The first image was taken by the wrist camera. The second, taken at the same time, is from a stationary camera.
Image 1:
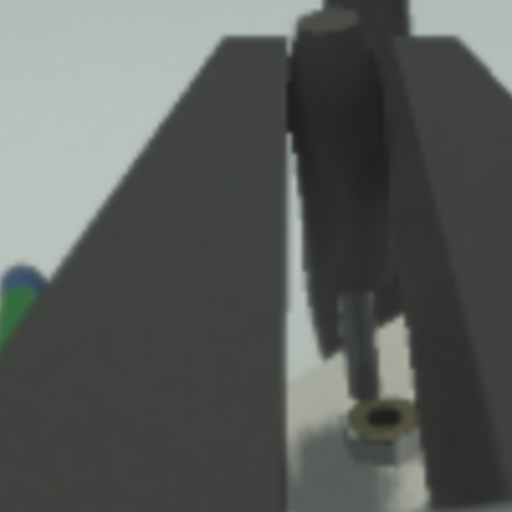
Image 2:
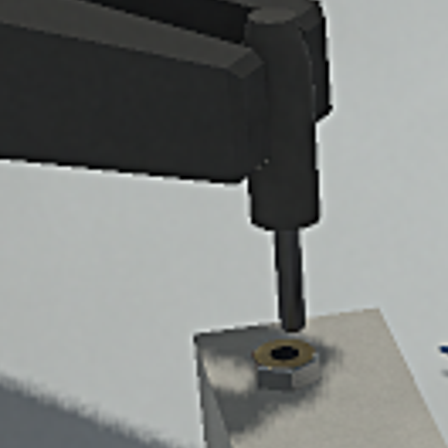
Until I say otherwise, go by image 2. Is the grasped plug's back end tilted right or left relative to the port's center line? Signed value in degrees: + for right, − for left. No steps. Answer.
+1
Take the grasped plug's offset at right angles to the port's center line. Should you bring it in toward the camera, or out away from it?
In toward the camera
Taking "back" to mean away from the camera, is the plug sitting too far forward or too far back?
too far back
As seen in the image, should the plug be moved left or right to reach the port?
Left
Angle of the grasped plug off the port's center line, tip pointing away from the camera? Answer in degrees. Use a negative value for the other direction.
-3
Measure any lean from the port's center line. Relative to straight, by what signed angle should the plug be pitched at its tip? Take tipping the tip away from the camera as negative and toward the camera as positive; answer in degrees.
-3°
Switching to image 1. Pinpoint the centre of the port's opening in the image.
(384, 417)
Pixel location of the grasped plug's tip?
(365, 395)
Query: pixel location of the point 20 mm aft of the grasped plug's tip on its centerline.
(351, 255)
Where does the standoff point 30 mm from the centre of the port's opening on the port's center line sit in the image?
(378, 200)
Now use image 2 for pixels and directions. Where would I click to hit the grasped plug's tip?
(293, 328)
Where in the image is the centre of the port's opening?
(284, 353)
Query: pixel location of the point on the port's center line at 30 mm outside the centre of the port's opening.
(269, 171)
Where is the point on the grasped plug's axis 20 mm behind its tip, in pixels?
(284, 205)
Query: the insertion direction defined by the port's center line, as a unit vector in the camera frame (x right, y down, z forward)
[0.01, 0.83, 0.55]
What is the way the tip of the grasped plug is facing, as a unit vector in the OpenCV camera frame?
[0.01, 0.87, 0.50]
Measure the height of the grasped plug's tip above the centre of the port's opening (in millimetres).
3
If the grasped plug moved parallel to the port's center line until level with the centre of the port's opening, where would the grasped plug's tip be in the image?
(294, 347)
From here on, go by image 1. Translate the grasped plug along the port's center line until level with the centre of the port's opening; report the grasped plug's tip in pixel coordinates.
(365, 416)
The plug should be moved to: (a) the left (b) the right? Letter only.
b
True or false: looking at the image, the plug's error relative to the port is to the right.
False
